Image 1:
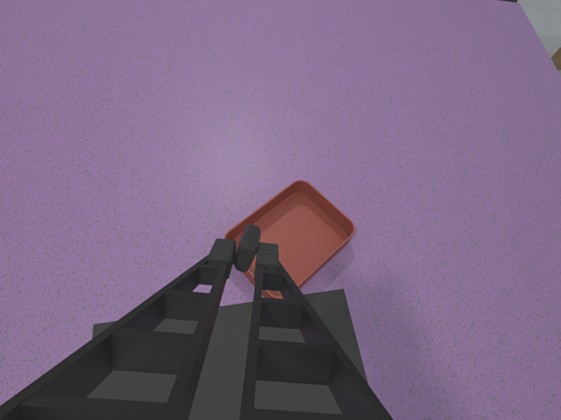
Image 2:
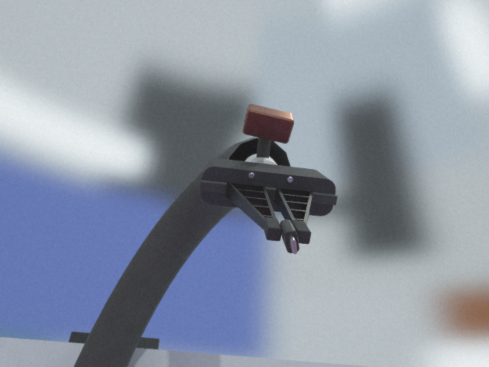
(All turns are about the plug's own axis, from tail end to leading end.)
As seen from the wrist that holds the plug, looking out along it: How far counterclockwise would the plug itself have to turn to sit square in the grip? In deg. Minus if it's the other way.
17
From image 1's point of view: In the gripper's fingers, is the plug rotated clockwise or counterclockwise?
Clockwise
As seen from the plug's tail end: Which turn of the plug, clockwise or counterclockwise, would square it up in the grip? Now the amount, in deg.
Counterclockwise, 17°
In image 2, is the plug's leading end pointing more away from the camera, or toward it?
Toward
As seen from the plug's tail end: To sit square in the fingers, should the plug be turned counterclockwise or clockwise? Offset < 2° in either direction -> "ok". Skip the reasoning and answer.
Counterclockwise
